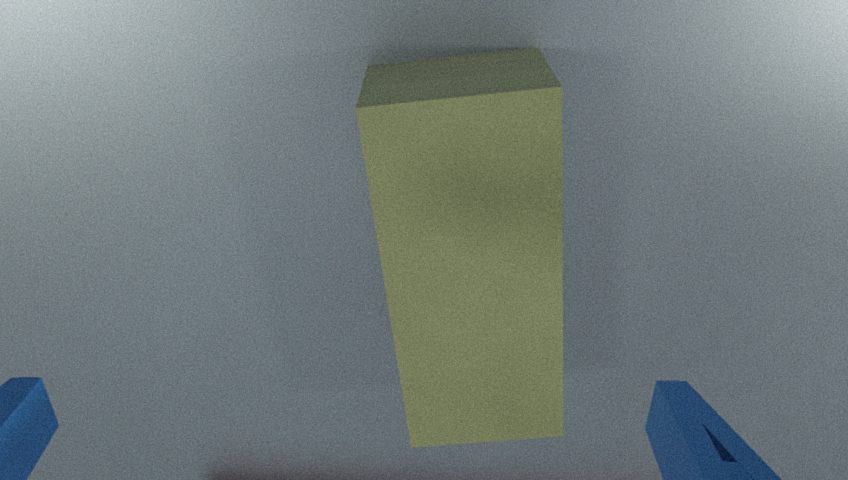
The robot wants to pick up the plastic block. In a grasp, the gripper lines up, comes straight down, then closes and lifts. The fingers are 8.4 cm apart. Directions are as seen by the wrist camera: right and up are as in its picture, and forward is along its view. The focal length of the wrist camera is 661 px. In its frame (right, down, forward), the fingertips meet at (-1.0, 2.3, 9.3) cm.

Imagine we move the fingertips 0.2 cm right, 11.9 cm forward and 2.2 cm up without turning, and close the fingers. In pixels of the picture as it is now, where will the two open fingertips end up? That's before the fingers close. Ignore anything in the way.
(268, 243) and (530, 244)

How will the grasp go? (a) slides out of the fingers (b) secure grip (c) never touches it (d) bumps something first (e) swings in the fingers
d
